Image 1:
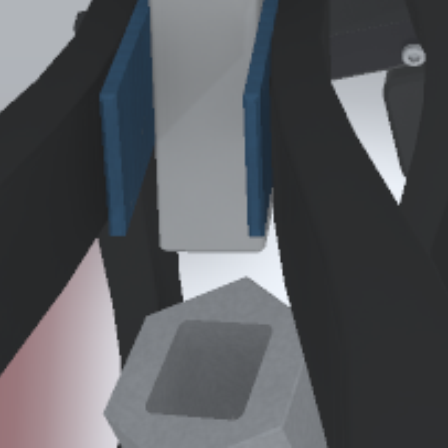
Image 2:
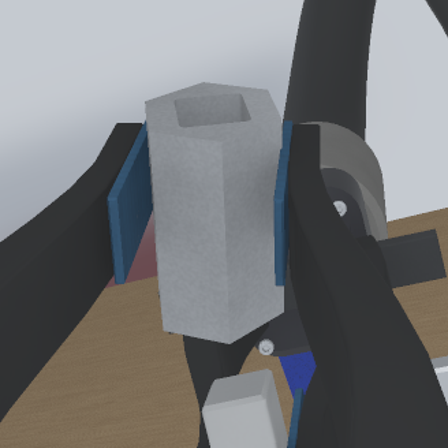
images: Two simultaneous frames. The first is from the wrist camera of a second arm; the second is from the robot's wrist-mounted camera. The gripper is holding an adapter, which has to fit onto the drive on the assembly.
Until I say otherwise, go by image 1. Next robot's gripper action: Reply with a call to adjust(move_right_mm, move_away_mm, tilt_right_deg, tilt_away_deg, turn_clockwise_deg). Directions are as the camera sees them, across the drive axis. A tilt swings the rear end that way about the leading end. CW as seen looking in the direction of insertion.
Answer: adjust(1.7, 5.9, -16, -15, 15)
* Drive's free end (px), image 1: (219, 227)
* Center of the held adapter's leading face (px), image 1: (209, 367)
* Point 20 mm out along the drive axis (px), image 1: (223, 367)
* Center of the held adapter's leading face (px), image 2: (220, 300)
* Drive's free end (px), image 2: (237, 386)
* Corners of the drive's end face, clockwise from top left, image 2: (214, 379), (267, 368), (260, 394), (204, 406)
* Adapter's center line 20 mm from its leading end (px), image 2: (216, 215)
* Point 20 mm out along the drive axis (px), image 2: (213, 289)
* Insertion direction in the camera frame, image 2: [0.23, 0.97, 0.04]
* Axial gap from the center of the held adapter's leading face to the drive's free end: 16 mm
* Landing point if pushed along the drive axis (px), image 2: (237, 373)
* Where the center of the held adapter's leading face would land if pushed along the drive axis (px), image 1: (206, 254)

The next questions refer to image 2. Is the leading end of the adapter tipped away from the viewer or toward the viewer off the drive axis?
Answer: Away
